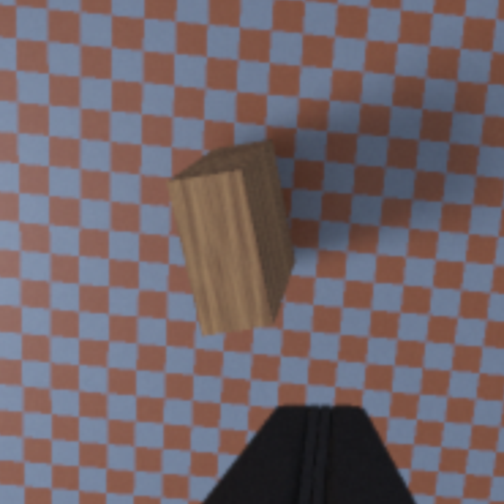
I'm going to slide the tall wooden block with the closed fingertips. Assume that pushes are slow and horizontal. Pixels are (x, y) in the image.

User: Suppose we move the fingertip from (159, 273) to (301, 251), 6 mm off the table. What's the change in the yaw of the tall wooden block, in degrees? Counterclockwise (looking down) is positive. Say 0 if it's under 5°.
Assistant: 51
